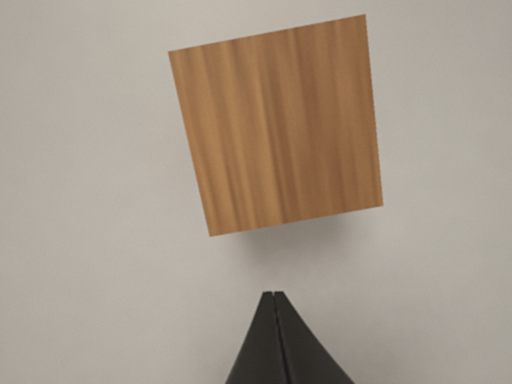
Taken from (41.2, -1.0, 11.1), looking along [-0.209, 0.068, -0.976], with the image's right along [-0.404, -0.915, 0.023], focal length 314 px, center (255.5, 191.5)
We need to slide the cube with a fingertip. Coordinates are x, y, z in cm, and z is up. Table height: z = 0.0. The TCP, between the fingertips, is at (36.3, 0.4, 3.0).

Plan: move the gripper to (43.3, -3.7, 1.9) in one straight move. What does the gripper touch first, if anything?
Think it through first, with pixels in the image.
Path of the gripper's tip: (272, 304) to (307, 6)
Height above the table: 3.0 cm to 1.9 cm
After 2.2 cm, a finger hits the cube at (264, 225).
Answer: The cube

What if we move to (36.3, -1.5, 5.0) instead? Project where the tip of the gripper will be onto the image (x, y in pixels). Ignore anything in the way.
(357, 325)

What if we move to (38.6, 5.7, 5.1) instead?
(13, 362)

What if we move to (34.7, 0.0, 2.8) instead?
(304, 338)
